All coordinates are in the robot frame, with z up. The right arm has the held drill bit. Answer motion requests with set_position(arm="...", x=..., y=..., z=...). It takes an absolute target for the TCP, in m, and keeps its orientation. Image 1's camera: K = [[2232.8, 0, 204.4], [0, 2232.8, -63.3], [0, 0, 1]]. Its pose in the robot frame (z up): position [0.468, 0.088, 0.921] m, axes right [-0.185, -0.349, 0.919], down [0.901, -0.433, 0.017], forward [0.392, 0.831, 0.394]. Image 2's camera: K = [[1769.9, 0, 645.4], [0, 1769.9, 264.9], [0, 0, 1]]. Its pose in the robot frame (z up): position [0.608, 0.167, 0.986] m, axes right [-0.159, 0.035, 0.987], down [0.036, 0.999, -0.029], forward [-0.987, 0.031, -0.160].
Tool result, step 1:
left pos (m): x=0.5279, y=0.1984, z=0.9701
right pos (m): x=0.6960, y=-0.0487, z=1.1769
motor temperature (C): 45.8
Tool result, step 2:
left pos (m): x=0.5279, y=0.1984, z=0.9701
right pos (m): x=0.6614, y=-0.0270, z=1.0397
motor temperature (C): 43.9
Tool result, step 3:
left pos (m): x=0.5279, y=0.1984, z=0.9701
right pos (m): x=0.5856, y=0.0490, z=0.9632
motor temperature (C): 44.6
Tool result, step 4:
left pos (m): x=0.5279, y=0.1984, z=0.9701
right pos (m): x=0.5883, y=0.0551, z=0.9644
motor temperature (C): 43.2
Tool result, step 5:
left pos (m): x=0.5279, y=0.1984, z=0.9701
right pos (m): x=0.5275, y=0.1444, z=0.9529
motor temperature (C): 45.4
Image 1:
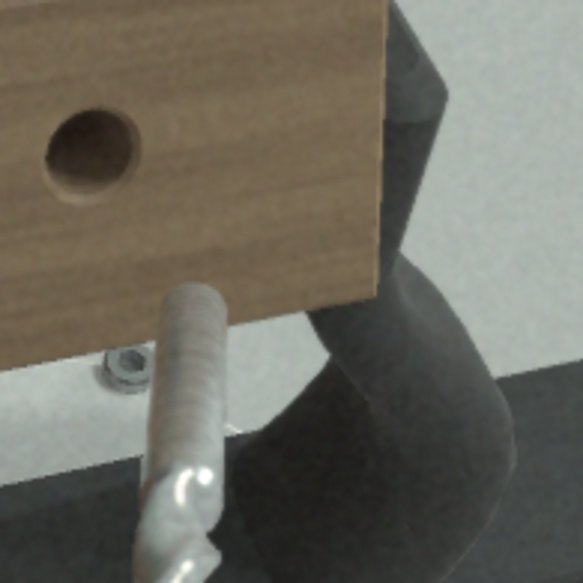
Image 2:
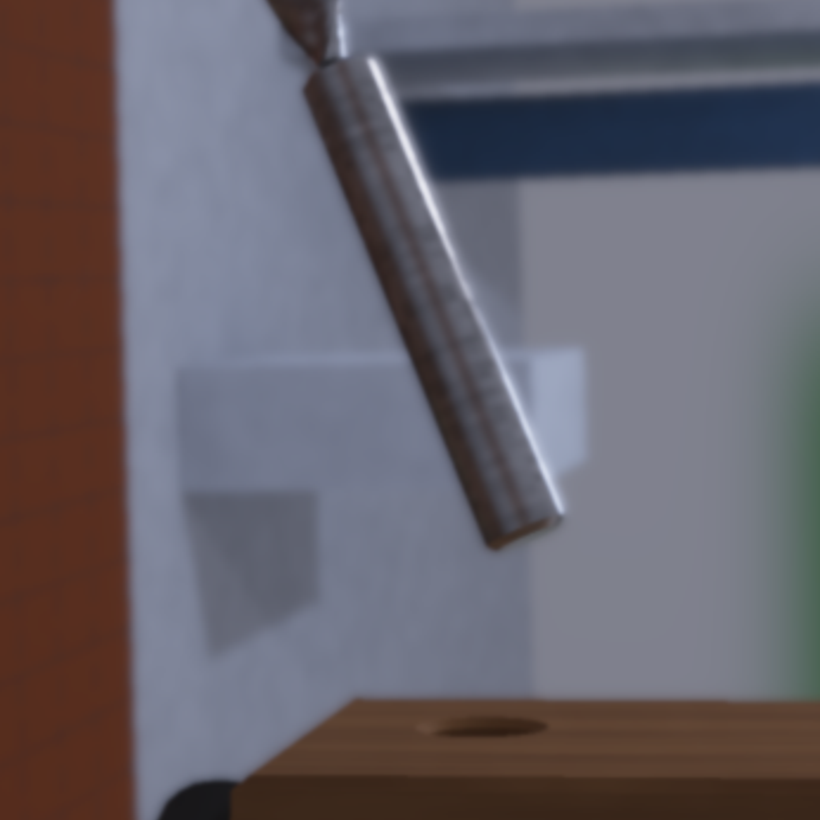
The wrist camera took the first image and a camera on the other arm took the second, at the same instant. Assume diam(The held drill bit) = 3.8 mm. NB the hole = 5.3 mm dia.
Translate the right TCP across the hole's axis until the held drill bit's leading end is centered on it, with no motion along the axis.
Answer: set_position(arm="right", x=0.5219, y=0.1451, z=0.9495)
